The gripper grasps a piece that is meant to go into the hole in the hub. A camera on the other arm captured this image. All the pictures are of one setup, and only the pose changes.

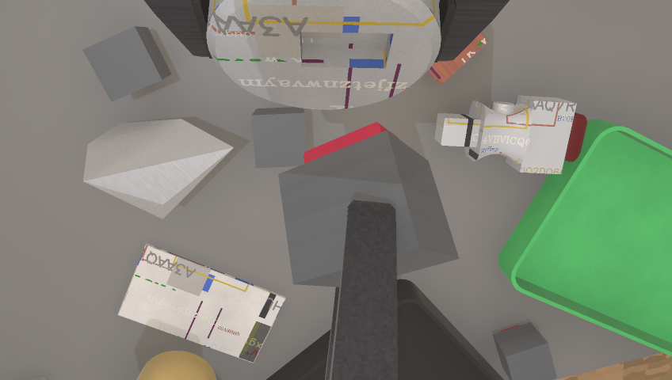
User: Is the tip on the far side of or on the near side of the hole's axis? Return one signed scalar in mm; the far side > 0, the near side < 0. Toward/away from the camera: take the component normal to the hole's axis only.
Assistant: -1.4

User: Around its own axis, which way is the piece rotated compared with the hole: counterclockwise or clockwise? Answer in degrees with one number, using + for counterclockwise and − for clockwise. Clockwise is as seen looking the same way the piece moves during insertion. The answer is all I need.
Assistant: 30.6

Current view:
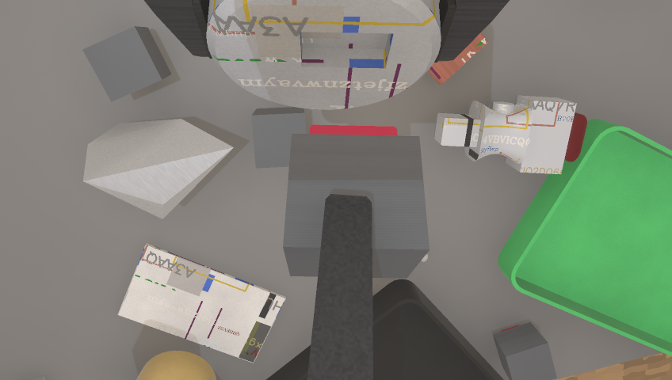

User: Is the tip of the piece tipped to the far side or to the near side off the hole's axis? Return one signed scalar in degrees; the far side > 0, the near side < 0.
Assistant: 2.6

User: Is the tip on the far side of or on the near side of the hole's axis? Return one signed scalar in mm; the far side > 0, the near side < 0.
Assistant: -1.3

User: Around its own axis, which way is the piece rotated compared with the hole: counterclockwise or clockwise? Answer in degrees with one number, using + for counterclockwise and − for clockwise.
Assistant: 0.0

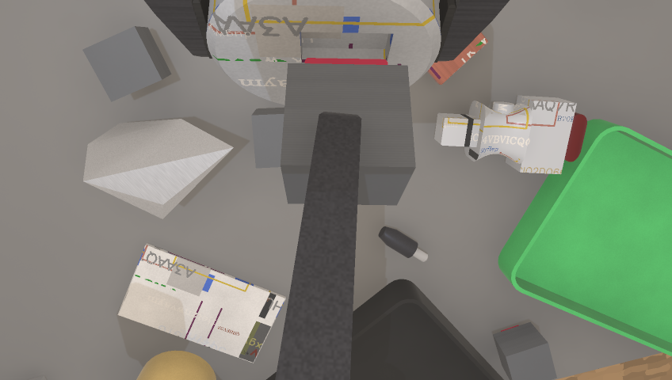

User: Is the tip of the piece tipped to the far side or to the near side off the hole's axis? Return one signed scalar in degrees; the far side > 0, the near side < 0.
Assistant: 0.0

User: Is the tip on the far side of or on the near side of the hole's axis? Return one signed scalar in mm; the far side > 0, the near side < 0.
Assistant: 0.0

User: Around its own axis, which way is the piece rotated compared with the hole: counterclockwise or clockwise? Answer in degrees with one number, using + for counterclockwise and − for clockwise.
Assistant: 0.0

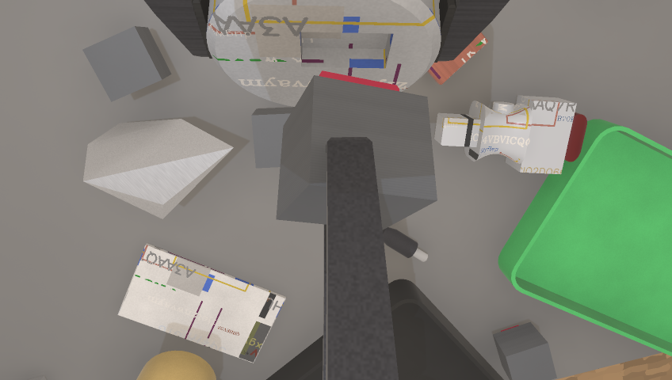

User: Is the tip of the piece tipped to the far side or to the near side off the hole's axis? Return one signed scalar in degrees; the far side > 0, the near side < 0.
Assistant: 0.0

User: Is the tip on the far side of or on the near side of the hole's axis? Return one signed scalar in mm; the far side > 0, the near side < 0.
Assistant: -1.8

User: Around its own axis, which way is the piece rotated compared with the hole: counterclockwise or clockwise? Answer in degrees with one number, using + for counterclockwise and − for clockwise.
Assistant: -18.1

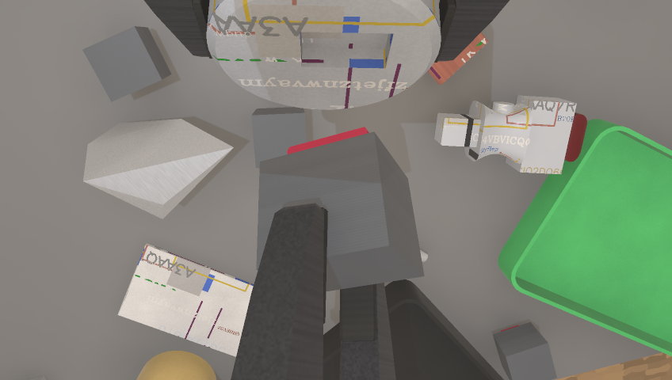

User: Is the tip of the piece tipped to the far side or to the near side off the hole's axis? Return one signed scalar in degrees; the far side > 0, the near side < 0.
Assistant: 5.1

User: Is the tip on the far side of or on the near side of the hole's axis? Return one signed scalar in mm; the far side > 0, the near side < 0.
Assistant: 0.1

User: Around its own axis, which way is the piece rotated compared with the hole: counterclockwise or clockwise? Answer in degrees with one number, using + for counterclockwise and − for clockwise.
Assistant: 24.2

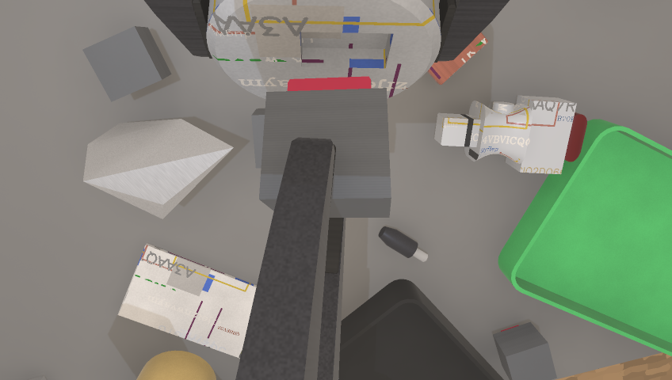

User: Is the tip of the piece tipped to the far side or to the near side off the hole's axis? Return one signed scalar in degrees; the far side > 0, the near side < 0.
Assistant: -7.0

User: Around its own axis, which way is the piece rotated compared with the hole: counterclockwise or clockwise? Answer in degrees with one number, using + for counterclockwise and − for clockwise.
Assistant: 6.8

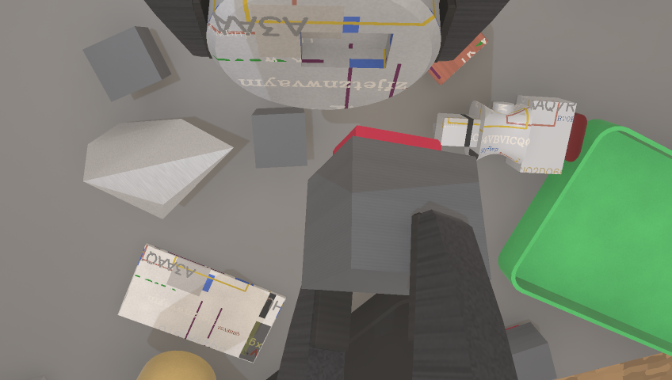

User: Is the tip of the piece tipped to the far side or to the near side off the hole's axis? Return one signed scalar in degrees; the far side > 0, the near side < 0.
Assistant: 0.0

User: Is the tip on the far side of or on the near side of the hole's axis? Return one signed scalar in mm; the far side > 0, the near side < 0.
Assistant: -9.4

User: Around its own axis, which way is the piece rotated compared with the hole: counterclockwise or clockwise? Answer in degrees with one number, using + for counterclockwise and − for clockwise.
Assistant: -19.6
